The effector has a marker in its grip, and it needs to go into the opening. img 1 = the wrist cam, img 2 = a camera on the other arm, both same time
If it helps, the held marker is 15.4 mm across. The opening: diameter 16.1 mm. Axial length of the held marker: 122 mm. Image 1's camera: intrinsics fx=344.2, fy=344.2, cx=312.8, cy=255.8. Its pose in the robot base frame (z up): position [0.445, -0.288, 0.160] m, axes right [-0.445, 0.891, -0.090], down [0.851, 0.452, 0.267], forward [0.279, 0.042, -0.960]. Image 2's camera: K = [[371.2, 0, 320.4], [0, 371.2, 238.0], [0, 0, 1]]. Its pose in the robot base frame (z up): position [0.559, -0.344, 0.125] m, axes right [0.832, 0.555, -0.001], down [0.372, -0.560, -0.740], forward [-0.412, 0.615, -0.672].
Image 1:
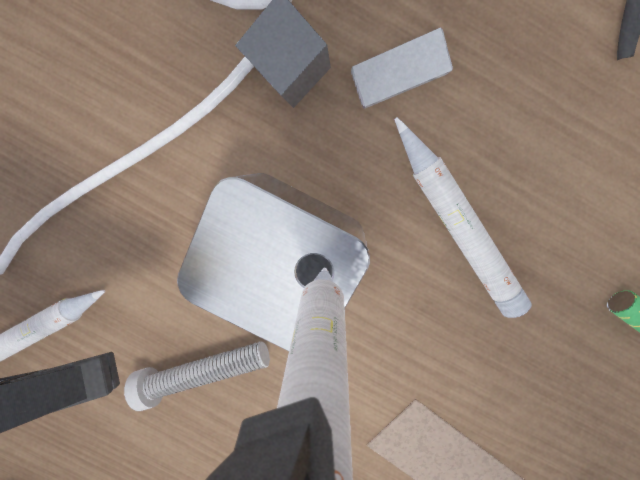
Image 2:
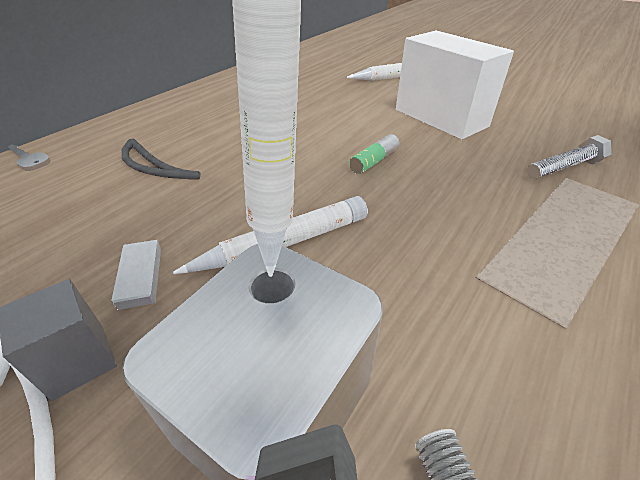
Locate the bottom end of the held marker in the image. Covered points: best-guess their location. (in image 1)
[324, 269]
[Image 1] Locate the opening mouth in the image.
[314, 272]
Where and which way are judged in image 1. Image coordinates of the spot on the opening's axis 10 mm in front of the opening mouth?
[312, 280]
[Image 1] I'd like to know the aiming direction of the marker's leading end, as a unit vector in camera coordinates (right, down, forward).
[0.06, -0.34, 0.94]
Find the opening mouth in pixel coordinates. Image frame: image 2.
[272, 284]
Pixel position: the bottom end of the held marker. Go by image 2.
[270, 275]
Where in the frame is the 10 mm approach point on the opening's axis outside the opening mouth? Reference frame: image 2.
[269, 266]
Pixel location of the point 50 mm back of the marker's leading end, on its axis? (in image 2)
[269, 160]
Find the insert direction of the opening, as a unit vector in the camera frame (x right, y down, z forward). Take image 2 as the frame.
[0.00, 0.74, 0.67]
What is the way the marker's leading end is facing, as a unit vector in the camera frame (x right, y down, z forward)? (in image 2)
[-0.08, 0.75, 0.66]
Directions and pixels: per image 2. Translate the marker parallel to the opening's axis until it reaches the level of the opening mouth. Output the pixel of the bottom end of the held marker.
[270, 275]
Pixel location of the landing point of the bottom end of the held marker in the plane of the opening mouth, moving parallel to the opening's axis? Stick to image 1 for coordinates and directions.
[324, 269]
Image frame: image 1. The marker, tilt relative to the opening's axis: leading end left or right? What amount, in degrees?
Left, 3°
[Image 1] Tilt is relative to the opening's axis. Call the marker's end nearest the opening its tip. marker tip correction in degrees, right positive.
3
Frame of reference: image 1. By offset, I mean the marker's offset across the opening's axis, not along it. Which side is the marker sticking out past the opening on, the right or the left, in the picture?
right
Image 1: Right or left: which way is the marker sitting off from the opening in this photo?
right
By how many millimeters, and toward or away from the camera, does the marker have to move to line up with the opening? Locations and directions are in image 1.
3 mm away from the camera.
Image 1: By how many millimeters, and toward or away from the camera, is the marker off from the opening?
3 mm toward the camera.
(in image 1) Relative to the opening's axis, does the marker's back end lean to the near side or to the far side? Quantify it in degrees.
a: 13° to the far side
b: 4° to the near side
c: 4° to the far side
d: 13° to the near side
c
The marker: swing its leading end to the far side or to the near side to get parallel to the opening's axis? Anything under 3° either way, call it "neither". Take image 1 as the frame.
Far side
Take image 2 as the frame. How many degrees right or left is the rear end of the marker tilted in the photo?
5° right.
